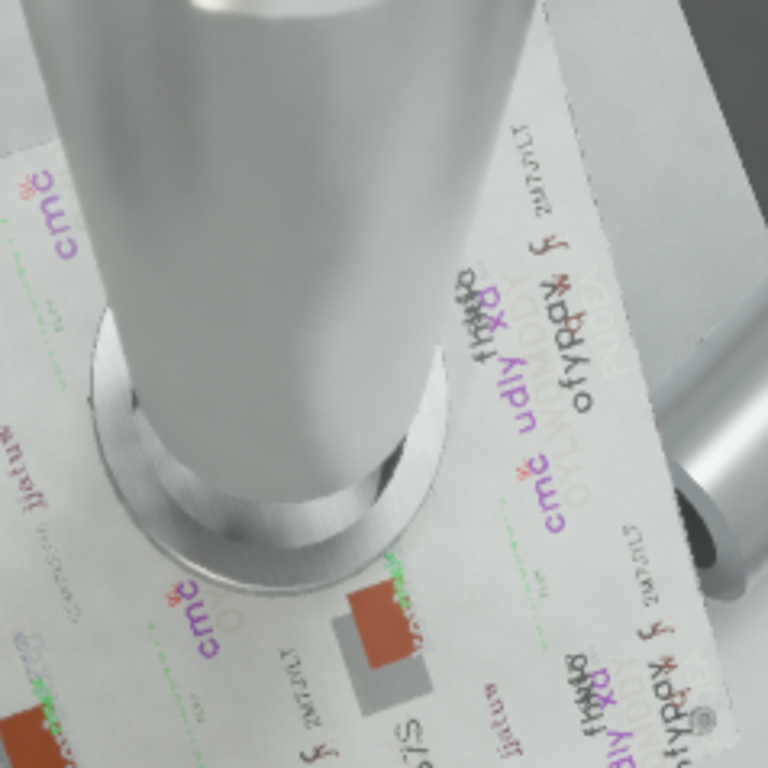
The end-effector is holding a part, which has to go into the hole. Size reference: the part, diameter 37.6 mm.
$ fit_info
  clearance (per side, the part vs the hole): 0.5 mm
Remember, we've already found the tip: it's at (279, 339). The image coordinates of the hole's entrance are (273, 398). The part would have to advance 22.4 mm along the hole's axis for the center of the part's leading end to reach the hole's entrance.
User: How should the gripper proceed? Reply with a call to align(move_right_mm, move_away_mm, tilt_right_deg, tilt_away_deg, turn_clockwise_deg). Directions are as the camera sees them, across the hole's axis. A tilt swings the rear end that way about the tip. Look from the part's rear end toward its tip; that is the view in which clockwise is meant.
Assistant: align(1.2, 0.2, 6, 0, 0)
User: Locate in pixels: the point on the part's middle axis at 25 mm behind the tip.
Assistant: (279, 247)
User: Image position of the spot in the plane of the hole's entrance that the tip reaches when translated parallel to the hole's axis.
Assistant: (264, 397)
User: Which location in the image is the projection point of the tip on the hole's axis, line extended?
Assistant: (289, 341)
